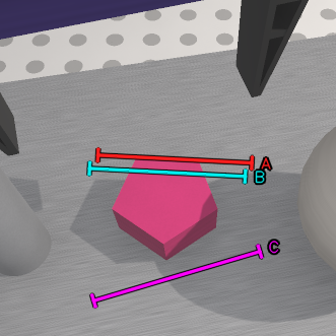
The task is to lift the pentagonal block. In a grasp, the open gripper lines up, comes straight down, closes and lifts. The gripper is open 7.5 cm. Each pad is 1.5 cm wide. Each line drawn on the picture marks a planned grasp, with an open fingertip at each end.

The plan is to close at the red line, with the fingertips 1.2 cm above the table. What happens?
It's held firmly, and lifts cleanly.
